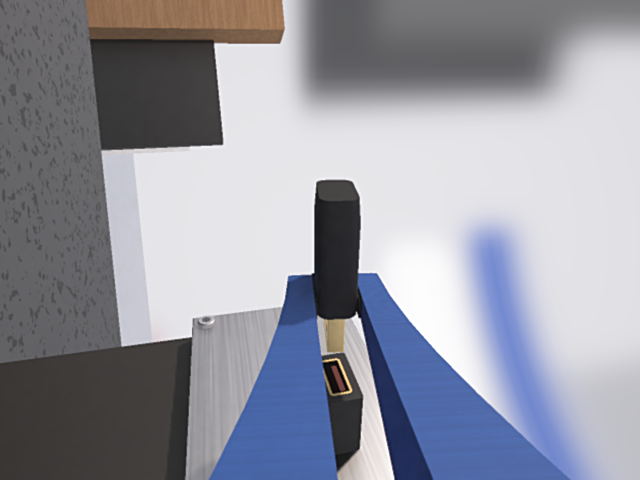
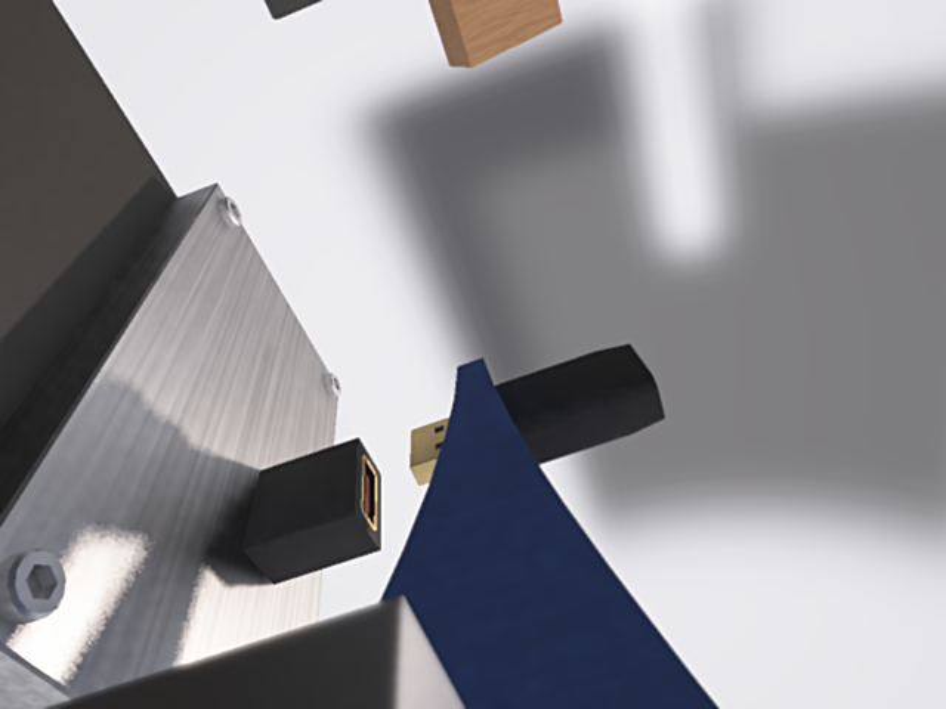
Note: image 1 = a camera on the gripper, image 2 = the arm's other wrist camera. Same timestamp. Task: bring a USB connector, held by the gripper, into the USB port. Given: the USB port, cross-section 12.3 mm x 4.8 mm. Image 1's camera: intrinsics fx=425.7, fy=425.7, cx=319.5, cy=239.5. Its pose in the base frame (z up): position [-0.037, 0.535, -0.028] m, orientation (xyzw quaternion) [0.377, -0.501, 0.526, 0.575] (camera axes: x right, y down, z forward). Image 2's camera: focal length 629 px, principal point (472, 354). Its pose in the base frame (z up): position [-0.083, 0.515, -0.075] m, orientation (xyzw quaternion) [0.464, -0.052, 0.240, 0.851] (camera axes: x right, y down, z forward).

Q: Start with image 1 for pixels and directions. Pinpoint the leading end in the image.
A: (333, 338)

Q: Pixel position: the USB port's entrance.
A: (335, 376)

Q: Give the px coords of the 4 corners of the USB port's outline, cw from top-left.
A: (321, 362), (337, 359), (350, 391), (332, 394)

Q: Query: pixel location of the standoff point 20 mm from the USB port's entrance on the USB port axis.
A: (336, 314)

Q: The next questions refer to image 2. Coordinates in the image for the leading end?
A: (414, 457)

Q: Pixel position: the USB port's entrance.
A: (369, 491)

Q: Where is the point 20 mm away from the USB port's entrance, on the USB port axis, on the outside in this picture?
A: (480, 454)

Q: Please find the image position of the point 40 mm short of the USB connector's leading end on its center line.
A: (630, 384)

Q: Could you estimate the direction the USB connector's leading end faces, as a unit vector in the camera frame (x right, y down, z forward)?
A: [-0.94, 0.32, 0.08]

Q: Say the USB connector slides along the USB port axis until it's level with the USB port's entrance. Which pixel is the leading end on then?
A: (371, 471)

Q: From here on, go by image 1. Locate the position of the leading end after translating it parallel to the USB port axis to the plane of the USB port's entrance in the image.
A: (332, 361)

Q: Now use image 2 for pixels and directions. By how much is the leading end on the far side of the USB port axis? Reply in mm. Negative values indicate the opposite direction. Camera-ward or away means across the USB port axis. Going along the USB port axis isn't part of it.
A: 4.8

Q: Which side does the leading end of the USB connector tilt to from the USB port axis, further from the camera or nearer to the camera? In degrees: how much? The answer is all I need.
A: 0 degrees

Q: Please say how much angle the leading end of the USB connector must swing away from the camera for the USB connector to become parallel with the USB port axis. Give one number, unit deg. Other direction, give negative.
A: 0

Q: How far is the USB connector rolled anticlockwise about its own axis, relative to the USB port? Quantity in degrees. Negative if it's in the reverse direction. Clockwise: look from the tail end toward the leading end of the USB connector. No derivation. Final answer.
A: -10
